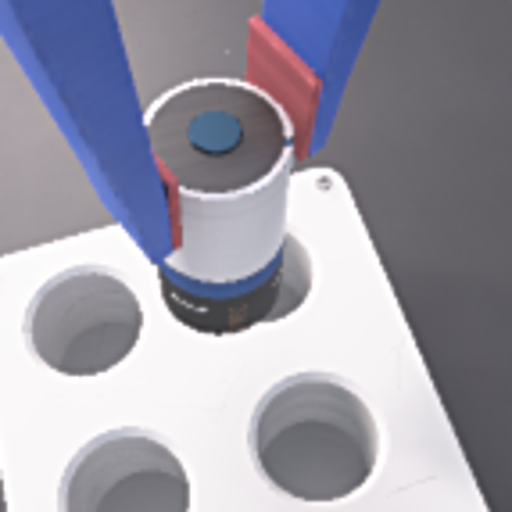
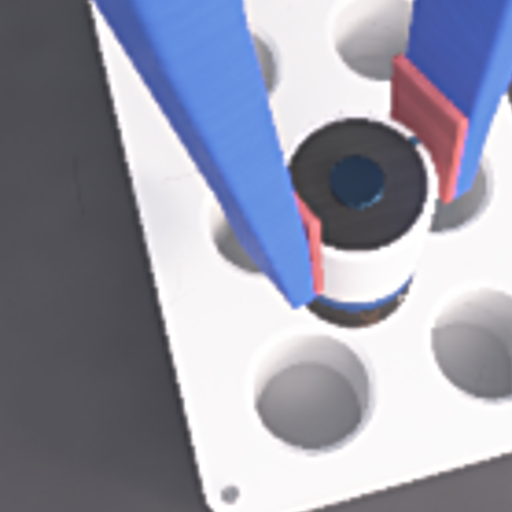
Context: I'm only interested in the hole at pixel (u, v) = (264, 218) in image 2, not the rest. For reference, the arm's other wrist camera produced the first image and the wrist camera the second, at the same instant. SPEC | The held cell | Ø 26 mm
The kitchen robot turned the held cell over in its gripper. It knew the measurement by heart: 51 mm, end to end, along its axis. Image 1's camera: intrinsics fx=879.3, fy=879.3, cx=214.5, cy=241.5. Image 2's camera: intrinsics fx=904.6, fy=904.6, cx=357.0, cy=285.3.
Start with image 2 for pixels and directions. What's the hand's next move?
Swing the held cell's back end 3.0 degrees to the right and 3.0 degrees further from the camera, pivoting on its leading end. Move the held cell 21.1 mm to the left and 24.4 mm further from the camera. Then push it straight in.
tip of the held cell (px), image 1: (219,282)
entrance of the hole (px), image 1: (317,437)
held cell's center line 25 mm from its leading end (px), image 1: (217,218)
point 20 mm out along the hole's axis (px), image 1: (320,409)
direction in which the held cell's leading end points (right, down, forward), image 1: [0.02, 0.53, 0.85]
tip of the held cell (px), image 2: (352,270)
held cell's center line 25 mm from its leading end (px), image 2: (354,233)
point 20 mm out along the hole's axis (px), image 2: (262,185)
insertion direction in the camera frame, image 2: [-0.07, 0.31, 0.95]
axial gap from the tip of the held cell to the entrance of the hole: 32.1 mm
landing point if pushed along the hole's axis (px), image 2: (344,313)
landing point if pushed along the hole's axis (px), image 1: (228,339)
